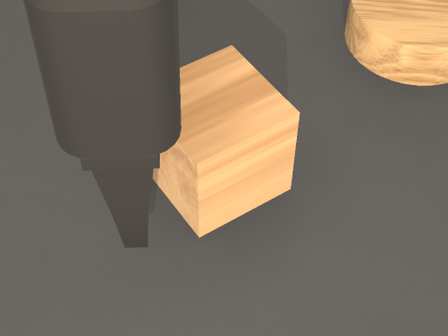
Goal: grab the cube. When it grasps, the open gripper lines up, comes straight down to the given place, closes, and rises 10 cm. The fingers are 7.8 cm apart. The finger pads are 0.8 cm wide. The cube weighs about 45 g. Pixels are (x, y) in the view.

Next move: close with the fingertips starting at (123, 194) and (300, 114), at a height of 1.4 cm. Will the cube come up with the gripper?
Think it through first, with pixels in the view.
Way in: clear.
The fingers overlap it by 2.8 cm from their tips.
Width at the pads: 4.2 cm
Once gripped, the pads press on it head-on.
Weight: about 45 g
Center of mass: (215, 140), 0.1 cm horizontally from the middle of where it's gripped
The pads can hold that.
Answer: Yes
